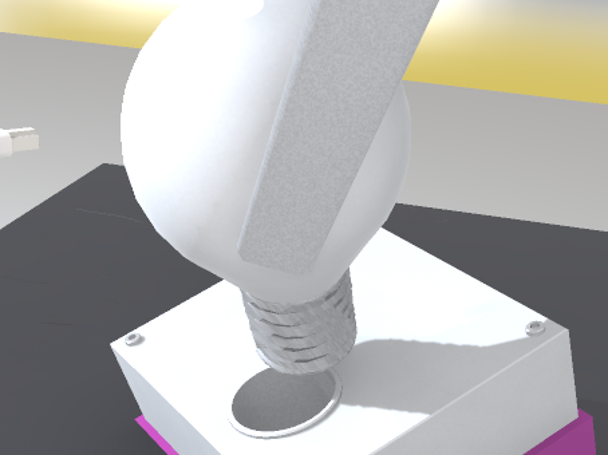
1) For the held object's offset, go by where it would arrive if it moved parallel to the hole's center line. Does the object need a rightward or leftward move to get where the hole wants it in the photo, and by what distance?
Leftward, 9.8 mm

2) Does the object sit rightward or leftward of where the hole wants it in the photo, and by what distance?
Rightward, 9.8 mm

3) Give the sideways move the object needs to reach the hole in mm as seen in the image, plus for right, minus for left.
-9.8 mm

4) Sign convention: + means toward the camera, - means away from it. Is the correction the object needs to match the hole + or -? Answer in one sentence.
The correction is +.

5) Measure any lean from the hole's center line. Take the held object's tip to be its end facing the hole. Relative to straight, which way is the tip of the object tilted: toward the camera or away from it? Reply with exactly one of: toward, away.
away

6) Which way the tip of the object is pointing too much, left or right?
It points too much to the left.

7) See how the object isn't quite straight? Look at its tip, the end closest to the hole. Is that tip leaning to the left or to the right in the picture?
Left

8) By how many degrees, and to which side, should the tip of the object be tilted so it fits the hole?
4° to the right
